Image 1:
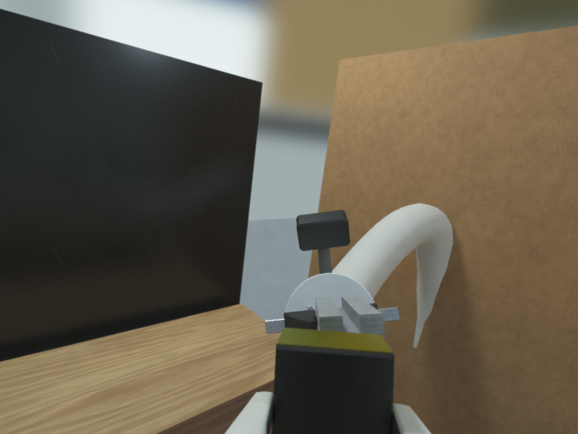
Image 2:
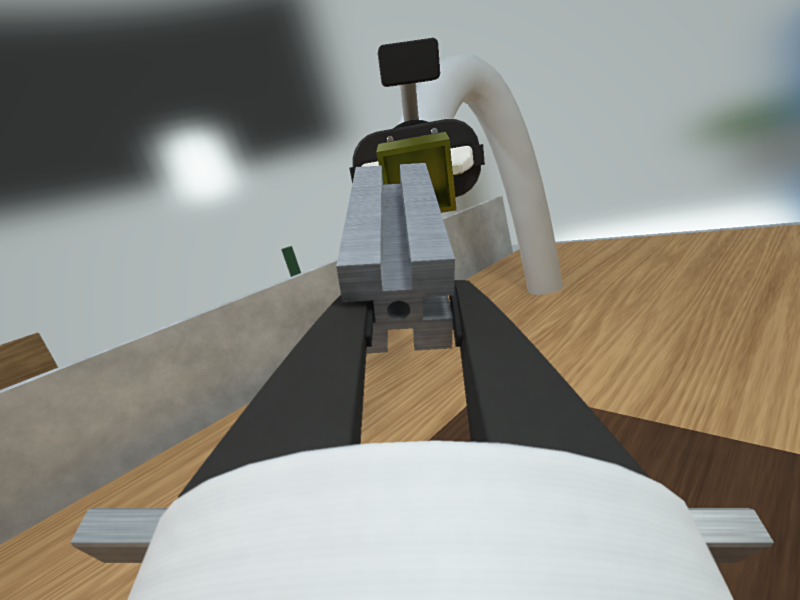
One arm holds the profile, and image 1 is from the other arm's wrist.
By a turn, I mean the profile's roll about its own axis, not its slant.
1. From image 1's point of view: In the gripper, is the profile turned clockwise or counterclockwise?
Clockwise

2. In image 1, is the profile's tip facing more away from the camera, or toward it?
Toward
